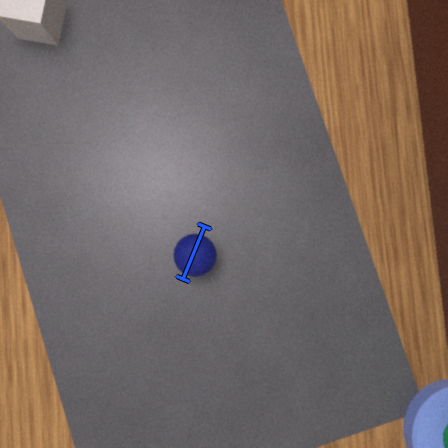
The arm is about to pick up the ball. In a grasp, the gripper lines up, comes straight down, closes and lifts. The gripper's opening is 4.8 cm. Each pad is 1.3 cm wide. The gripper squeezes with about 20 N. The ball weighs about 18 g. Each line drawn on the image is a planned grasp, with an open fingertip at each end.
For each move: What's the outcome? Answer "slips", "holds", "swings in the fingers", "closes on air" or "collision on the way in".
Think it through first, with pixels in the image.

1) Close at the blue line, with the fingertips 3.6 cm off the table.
Open fingertips: [183, 278] and [204, 226]
Way in: clear.
The fingers overlap it by 0.2 cm from their tips.
They meet a corner or a slope.
That's too steep for friction to hold.
Answer: slips
